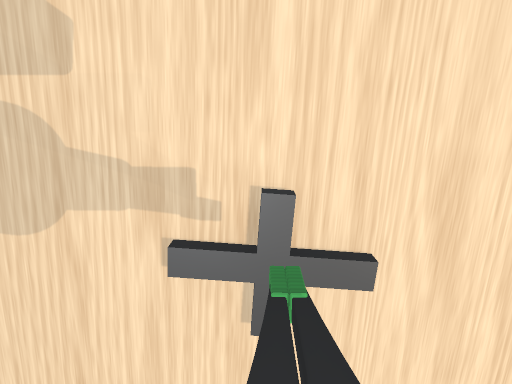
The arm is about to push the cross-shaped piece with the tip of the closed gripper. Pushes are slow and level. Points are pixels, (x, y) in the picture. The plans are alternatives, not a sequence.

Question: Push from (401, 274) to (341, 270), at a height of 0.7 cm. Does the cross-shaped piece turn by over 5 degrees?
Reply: No

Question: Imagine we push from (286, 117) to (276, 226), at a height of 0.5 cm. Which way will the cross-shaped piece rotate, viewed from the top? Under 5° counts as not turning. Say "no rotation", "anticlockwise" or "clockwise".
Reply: no rotation

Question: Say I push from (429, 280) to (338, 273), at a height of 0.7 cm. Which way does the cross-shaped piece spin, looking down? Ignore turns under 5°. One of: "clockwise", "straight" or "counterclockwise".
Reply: straight

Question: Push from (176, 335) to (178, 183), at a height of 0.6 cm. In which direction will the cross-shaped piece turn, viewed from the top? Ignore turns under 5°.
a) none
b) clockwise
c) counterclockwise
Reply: b

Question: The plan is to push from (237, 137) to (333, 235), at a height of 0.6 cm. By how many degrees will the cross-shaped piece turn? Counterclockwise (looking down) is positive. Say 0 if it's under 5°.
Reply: -29

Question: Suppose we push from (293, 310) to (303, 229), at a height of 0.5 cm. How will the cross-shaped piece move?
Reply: It slides, and turns counterclockwise by about 30° (seen from above).

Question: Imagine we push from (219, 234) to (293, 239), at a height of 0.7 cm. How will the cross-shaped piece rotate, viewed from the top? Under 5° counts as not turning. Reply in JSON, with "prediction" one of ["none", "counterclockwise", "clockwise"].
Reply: {"prediction": "clockwise"}

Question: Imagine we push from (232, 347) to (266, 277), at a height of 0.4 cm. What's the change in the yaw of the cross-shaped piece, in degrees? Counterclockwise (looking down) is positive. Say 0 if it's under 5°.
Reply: 13

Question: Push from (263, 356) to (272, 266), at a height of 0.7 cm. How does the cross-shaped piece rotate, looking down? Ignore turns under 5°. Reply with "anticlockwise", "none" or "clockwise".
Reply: none

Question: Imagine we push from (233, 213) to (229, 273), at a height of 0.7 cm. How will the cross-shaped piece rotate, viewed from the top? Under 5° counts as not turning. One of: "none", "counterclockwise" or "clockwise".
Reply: counterclockwise
